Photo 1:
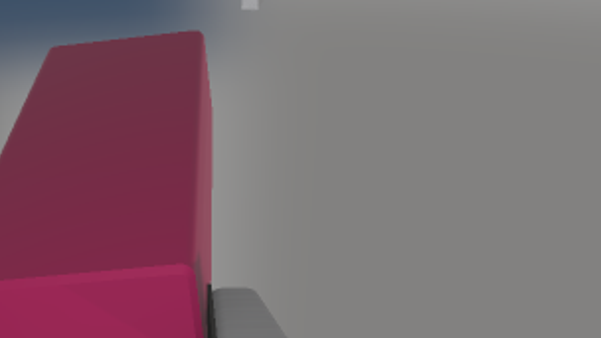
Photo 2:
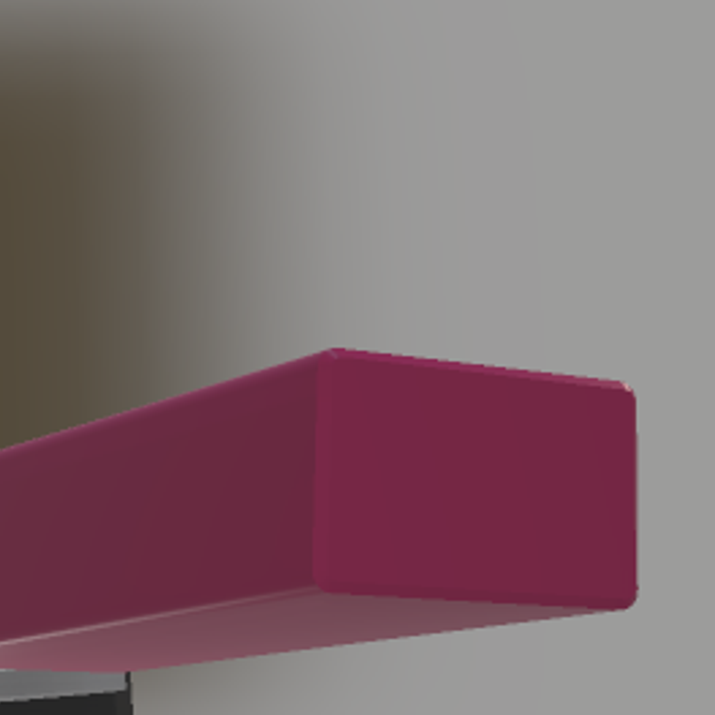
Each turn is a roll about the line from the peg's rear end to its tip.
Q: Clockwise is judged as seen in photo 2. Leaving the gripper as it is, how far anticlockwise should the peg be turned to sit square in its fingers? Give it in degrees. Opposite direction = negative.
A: 6
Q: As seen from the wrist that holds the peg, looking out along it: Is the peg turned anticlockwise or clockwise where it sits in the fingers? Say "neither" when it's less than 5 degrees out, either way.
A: Anticlockwise
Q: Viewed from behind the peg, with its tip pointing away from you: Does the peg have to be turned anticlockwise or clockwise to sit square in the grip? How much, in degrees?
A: 6 degrees clockwise
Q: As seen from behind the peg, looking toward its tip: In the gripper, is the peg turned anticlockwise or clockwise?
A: Anticlockwise
